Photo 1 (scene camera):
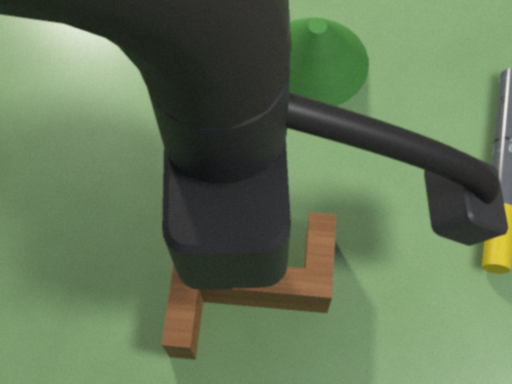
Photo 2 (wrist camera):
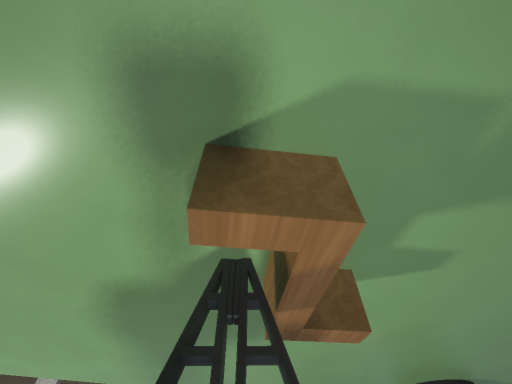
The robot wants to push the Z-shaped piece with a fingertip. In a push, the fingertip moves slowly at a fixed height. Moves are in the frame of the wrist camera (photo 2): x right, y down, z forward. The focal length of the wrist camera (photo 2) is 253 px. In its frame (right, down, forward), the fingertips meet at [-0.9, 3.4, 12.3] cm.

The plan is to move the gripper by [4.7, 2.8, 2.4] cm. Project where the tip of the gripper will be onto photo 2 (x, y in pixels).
[321, 299]

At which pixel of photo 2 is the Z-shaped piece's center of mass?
[295, 261]

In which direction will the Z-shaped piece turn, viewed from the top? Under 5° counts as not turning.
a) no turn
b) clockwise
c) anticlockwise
c

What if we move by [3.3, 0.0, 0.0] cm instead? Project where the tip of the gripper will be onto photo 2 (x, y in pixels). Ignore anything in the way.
[303, 263]
